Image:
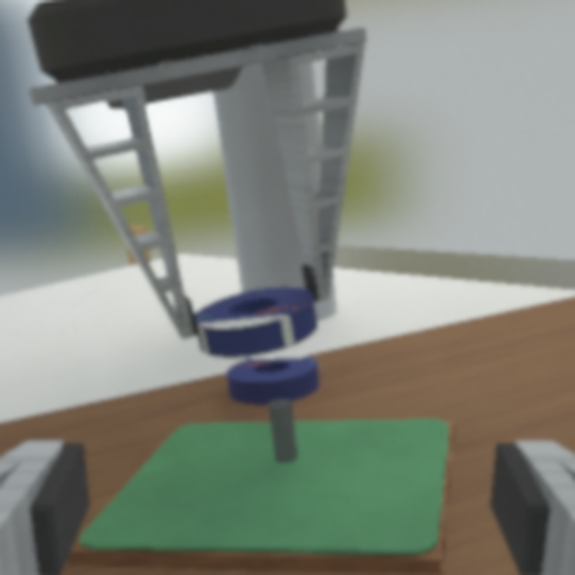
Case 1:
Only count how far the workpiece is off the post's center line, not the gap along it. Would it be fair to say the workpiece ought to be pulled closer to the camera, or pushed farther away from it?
pulled
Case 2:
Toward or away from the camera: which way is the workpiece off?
Away from the camera
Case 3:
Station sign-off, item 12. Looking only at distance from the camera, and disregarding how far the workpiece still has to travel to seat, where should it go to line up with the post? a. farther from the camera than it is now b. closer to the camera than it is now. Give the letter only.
b
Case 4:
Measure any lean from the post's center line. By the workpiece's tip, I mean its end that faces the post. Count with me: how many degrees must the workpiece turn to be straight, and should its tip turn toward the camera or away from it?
4 degrees, toward the camera.
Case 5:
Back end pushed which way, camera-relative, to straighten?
Away from the camera.
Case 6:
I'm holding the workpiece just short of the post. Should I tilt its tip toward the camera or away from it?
Toward the camera.
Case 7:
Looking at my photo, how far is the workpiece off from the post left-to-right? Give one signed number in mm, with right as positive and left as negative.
-5 mm
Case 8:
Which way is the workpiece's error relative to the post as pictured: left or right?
Left
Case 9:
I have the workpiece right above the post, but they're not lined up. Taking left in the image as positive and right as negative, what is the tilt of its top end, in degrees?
4°
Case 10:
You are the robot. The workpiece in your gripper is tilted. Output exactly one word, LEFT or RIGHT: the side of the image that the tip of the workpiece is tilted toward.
RIGHT
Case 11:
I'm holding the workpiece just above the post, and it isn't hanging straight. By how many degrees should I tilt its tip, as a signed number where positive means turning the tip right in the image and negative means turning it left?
-4°
